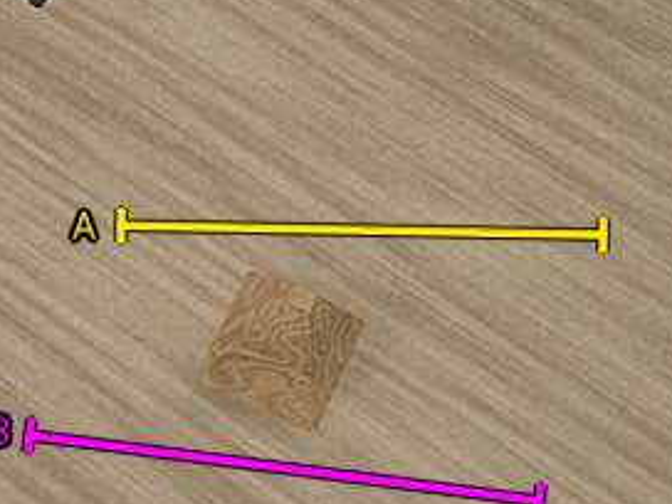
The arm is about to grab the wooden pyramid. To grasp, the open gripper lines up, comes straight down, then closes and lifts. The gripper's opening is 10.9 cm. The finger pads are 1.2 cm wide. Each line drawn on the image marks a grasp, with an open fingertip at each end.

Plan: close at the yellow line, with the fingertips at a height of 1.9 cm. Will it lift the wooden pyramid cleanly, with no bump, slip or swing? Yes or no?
No
